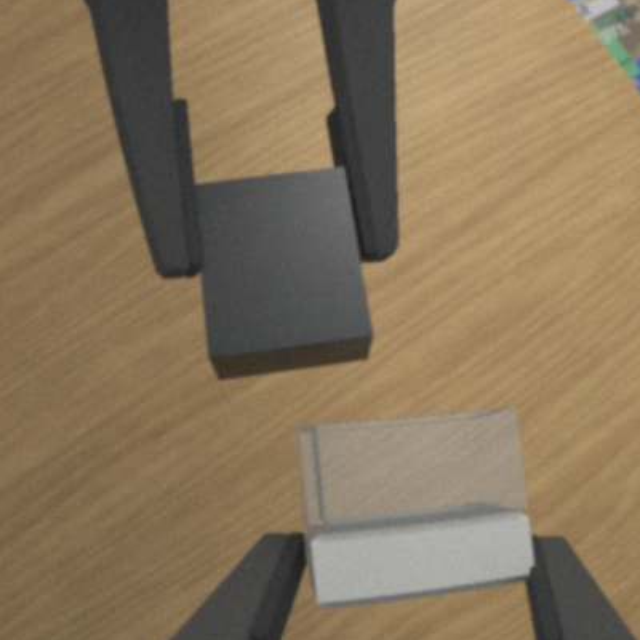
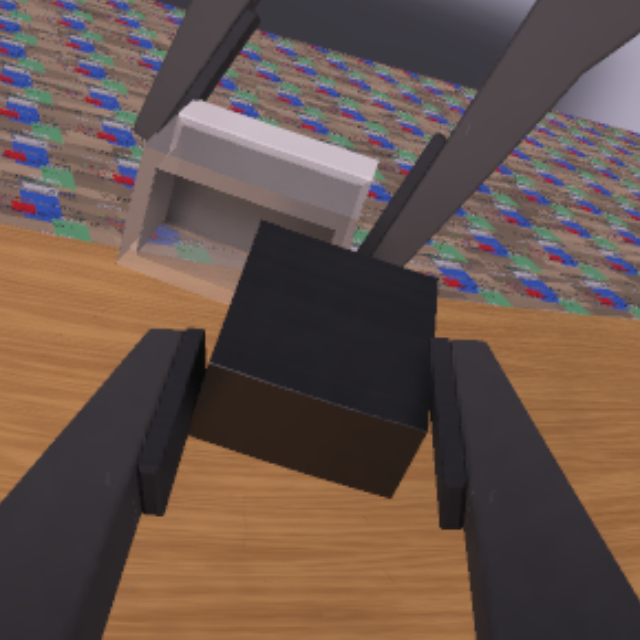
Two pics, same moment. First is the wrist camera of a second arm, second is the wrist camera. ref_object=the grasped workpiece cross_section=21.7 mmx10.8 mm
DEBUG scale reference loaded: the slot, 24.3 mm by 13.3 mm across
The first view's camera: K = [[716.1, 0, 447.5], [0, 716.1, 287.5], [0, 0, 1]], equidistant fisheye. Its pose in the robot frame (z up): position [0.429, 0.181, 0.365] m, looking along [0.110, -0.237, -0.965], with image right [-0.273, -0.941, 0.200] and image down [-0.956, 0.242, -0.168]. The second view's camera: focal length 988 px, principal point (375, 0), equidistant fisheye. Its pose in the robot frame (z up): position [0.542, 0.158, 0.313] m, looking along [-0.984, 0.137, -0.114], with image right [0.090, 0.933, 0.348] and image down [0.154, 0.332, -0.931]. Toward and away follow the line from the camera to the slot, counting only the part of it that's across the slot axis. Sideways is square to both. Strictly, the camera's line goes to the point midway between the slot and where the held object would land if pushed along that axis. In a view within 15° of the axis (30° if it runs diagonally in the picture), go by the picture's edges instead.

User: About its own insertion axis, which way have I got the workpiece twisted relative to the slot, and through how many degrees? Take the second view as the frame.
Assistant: Clockwise, through 2 degrees.

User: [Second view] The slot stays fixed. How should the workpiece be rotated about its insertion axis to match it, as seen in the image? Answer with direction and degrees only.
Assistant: counterclockwise 2 degrees

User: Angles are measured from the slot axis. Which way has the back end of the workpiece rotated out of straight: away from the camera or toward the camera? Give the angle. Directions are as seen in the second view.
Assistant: Away from the camera, 8°

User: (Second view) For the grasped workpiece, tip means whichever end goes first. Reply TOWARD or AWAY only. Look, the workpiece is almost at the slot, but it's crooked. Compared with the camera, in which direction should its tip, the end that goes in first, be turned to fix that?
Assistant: AWAY

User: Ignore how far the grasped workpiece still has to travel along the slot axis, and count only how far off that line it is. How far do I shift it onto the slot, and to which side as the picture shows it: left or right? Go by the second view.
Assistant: 13.8 mm to the left

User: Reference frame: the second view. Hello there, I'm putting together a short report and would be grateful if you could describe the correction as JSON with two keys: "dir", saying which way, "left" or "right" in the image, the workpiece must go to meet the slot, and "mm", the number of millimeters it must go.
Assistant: {"dir": "left", "mm": 13.8}

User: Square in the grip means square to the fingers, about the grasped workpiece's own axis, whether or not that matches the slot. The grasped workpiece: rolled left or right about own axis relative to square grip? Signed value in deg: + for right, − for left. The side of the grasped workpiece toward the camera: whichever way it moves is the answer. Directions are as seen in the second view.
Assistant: 17

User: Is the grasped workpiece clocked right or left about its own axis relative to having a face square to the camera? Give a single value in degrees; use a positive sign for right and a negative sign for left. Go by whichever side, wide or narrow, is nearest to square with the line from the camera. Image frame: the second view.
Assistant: 8

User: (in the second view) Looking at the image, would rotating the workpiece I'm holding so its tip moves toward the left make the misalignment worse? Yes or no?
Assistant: Yes

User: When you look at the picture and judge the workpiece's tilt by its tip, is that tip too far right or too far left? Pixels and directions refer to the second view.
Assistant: The tip is too far left.
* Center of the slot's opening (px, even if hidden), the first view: (398, 422)
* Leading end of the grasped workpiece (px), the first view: (292, 359)
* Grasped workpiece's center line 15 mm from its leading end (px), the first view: (278, 259)
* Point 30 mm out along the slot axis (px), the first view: (379, 222)
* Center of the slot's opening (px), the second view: (231, 243)
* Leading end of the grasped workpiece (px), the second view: (336, 284)
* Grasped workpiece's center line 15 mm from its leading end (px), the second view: (319, 364)
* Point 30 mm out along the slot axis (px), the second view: (159, 359)
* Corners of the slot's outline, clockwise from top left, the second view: (156, 167), (335, 230), (307, 316), (135, 255)
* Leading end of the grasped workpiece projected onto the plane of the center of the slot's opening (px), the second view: (347, 252)
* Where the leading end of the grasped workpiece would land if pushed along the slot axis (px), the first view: (297, 427)
